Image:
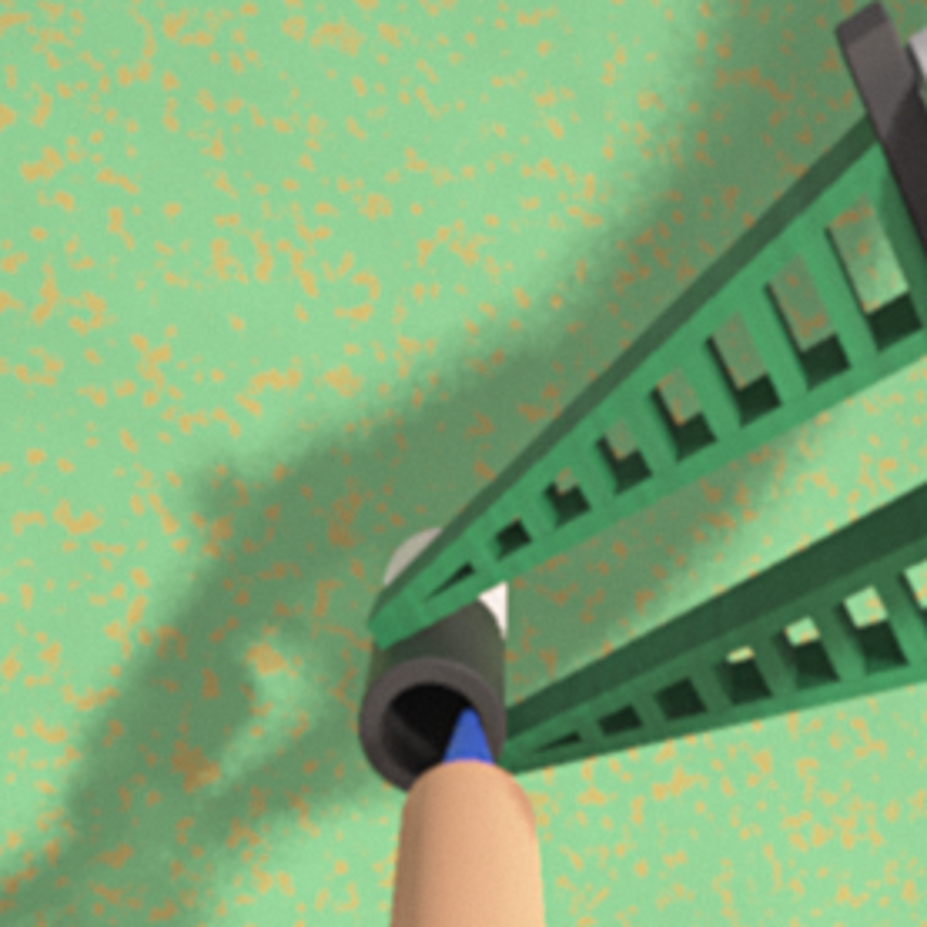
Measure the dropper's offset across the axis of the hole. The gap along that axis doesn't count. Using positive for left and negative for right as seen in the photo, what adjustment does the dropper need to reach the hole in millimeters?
+4.8 mm
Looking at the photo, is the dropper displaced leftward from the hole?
No
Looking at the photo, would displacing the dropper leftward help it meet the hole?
Yes
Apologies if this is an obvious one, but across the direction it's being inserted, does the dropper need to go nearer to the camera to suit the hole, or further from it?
further
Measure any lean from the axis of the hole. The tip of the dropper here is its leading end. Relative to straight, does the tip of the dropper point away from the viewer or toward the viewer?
away
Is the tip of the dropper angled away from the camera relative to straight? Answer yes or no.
yes
